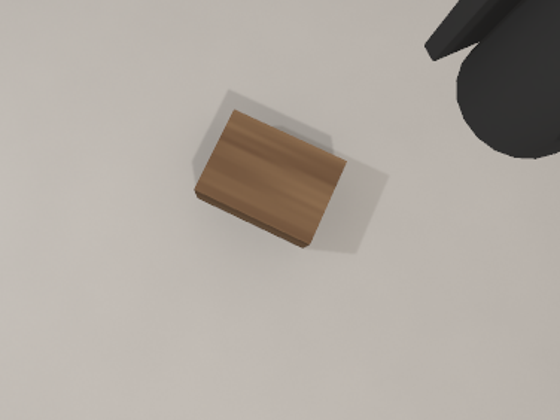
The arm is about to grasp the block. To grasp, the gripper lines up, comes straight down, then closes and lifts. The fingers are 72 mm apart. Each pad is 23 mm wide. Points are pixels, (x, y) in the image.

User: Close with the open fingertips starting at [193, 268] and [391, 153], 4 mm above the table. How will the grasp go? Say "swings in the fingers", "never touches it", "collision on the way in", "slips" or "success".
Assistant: success
